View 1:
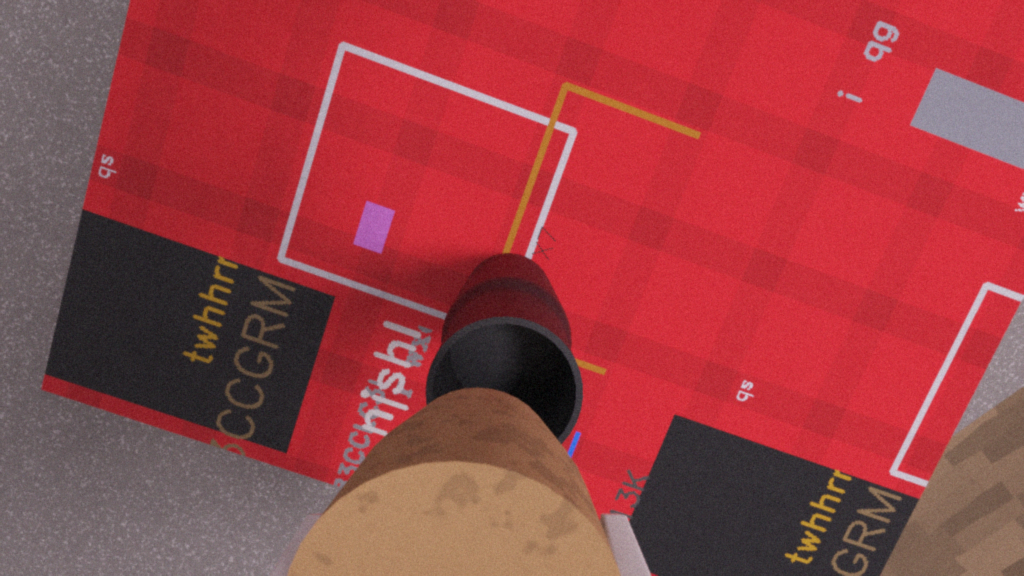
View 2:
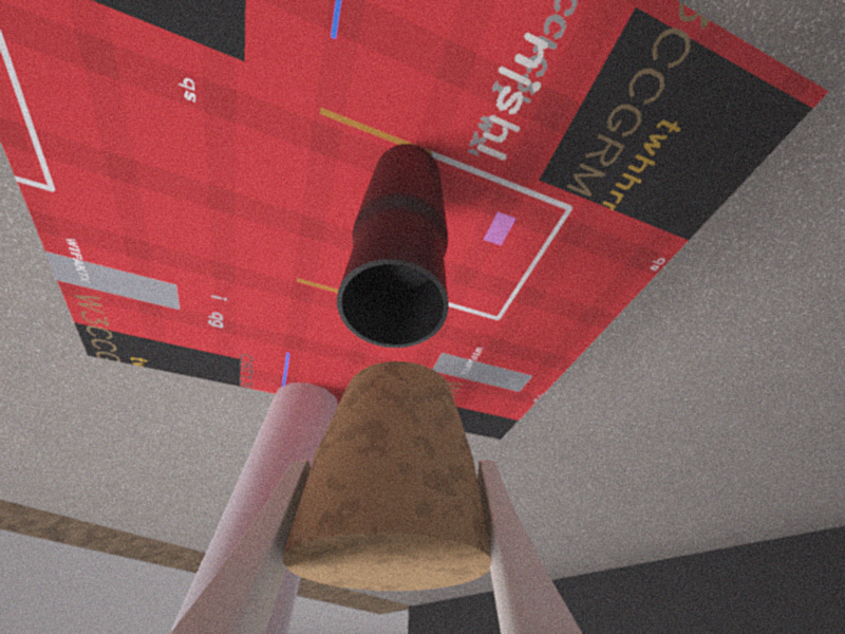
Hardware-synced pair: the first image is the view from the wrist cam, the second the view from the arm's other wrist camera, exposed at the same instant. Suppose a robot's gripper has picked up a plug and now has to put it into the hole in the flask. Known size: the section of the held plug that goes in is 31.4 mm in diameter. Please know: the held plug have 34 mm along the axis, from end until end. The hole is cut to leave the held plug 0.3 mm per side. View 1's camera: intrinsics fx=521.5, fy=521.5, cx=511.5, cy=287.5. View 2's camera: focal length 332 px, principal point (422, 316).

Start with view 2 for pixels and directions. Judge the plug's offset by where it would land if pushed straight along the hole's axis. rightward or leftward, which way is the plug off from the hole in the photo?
rightward

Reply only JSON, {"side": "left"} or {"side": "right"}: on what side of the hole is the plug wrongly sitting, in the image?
{"side": "right"}

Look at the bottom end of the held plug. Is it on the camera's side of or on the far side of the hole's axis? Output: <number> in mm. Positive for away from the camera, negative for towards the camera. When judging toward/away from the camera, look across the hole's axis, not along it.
0
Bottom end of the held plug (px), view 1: (477, 462)
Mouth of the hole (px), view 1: (504, 393)
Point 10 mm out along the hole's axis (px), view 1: (503, 411)
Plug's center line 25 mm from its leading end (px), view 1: (463, 566)
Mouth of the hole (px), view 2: (392, 308)
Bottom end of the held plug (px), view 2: (399, 395)
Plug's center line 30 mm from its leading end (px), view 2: (390, 542)
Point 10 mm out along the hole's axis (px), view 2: (390, 329)
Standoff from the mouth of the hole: 33 mm
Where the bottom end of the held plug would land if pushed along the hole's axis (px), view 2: (405, 310)
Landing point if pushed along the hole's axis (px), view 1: (487, 390)
